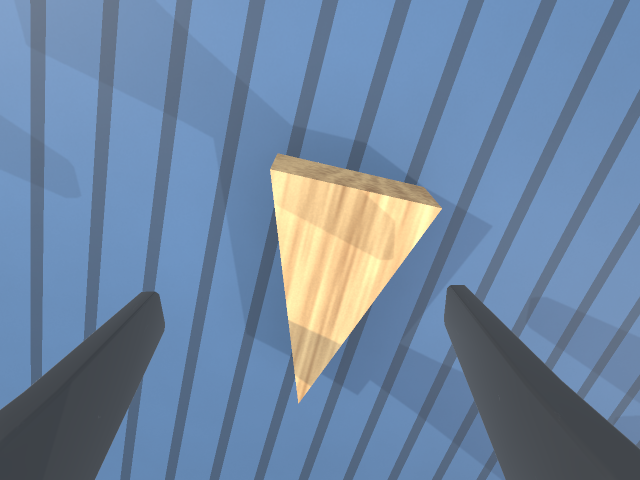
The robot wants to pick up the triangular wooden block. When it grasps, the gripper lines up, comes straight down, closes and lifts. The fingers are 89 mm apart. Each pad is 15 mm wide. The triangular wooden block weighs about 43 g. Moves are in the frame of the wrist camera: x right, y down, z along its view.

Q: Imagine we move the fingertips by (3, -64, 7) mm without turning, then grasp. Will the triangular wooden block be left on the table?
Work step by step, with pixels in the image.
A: Open fingertips: (178, 113) and (447, 107)
Their height above the table: 14 mm
Way in: clear.
Between the pads: nothing. They close 9 mm to the side of it.
Answer: Yes.
